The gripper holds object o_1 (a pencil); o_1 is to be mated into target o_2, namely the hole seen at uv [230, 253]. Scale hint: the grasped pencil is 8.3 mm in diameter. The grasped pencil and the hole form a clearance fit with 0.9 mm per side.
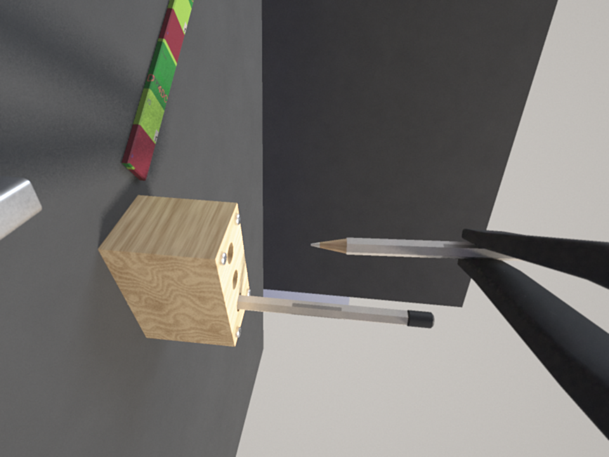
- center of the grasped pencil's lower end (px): (310, 244)
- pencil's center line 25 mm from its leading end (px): (363, 246)
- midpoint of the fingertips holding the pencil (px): (481, 248)
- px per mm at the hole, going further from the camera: 0.6
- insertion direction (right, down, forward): [-1.00, -0.08, 0.06]
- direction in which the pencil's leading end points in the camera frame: [-1.00, -0.04, 0.05]
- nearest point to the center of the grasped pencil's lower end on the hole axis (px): (308, 260)
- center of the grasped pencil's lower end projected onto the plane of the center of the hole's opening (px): (237, 238)

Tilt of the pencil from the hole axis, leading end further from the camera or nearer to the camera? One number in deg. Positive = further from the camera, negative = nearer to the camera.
-0.3

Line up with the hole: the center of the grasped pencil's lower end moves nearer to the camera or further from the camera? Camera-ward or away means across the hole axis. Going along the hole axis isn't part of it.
nearer

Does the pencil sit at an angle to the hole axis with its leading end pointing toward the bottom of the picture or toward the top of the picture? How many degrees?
2.6 degrees down

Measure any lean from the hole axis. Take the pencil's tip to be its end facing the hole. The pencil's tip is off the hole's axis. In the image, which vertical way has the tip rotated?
Down
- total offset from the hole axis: 13 mm
